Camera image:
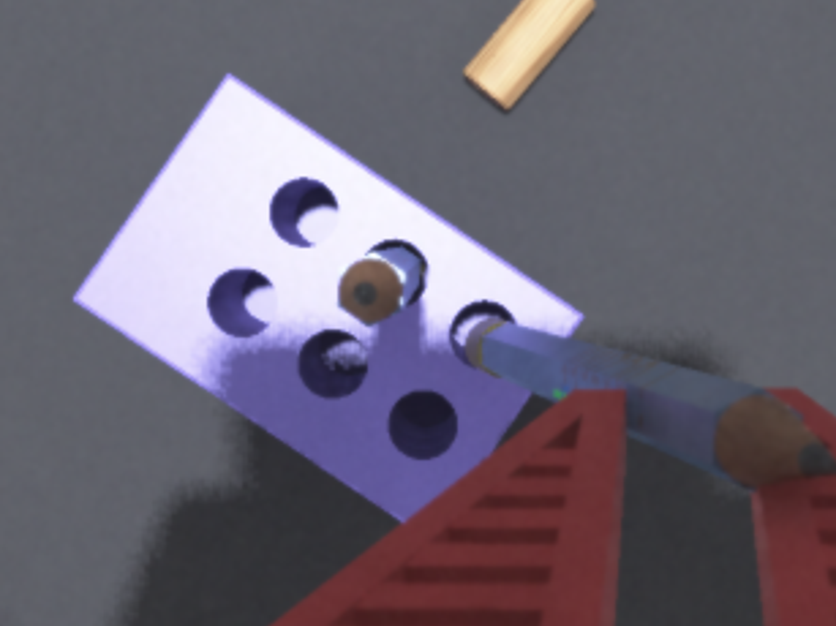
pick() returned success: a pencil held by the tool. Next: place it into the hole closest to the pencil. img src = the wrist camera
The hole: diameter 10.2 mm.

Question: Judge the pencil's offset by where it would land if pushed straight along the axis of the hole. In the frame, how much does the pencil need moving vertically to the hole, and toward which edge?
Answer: 0.9 mm, toward the top edge

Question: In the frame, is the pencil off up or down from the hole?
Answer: down

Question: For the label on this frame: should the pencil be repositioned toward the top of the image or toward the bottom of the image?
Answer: Top

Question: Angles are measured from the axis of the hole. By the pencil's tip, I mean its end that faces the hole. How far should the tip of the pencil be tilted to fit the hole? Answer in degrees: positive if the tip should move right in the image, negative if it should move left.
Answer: +8°

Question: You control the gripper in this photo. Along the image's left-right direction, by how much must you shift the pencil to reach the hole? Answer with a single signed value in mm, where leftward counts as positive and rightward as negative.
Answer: +0.7 mm
